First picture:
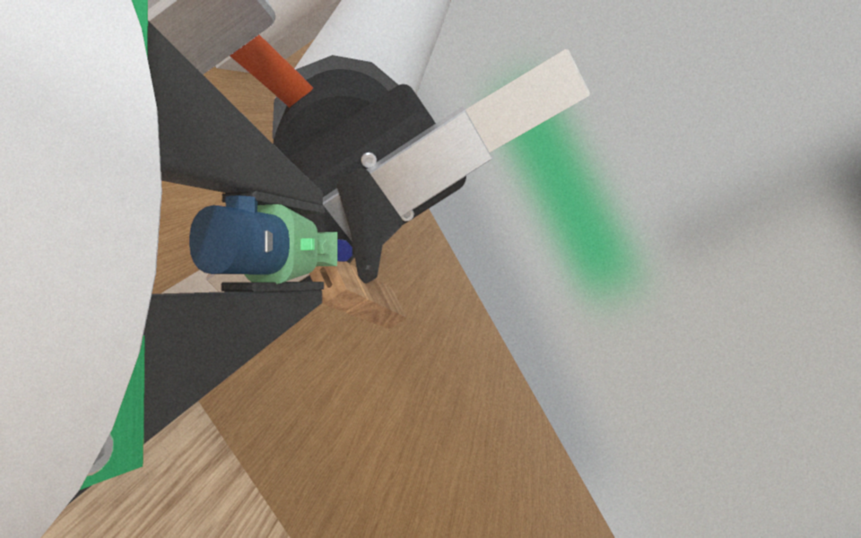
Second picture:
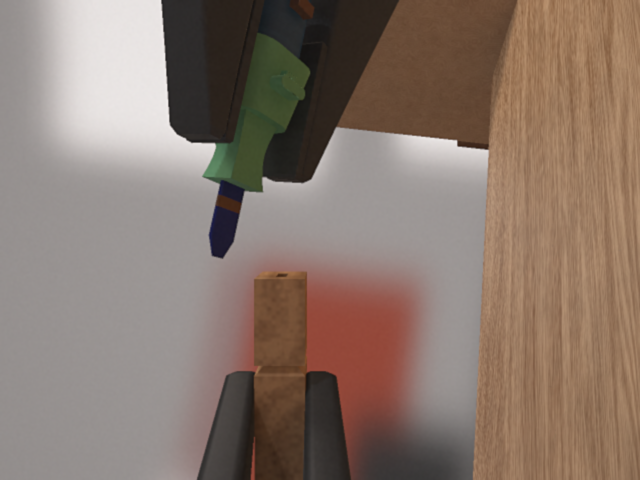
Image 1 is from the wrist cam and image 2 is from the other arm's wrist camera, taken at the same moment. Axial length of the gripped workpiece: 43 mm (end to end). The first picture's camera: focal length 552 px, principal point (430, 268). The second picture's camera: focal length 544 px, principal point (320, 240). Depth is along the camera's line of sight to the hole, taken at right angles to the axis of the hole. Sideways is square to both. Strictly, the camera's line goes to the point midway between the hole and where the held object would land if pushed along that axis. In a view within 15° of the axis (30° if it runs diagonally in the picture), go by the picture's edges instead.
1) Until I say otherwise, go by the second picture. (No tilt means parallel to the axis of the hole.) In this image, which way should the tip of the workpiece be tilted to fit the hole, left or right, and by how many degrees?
Right, 12 degrees
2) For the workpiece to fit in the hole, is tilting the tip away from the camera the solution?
Yes
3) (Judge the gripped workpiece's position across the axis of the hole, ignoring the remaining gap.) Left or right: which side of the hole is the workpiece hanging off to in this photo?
left
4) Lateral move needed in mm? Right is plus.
9 mm
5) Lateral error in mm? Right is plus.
-9 mm
